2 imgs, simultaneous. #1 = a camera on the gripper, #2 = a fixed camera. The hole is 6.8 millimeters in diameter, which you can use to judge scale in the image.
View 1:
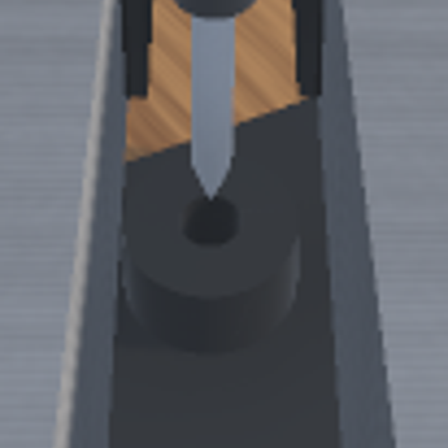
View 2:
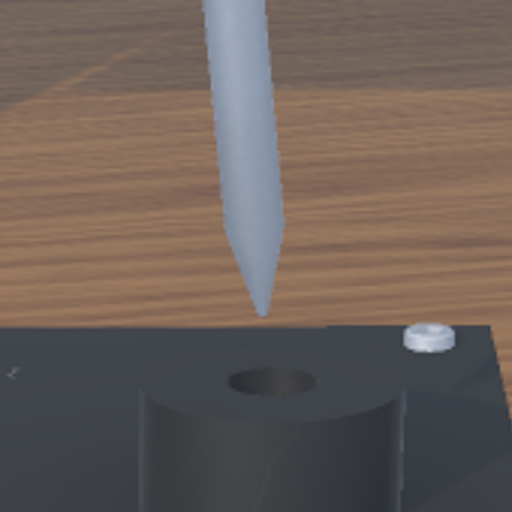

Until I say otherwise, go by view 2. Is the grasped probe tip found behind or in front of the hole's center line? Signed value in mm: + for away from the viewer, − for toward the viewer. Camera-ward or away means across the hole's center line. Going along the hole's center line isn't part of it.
0.2
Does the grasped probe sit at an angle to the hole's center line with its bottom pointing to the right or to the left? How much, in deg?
Right, 6 degrees
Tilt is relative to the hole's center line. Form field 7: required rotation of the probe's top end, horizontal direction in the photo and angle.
Right, 6°
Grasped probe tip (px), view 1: [210, 196]
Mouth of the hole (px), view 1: [210, 220]
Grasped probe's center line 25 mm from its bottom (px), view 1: [213, 45]
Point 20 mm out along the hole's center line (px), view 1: [208, 89]
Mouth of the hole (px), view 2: [272, 381]
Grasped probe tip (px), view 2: [263, 315]
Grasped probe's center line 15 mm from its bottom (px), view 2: [243, 107]
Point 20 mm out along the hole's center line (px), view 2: [277, 106]
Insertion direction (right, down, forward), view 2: [0.03, 0.88, 0.48]
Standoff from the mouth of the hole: 4.9 mm
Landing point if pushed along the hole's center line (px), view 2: [261, 380]
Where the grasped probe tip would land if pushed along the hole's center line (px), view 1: [211, 226]
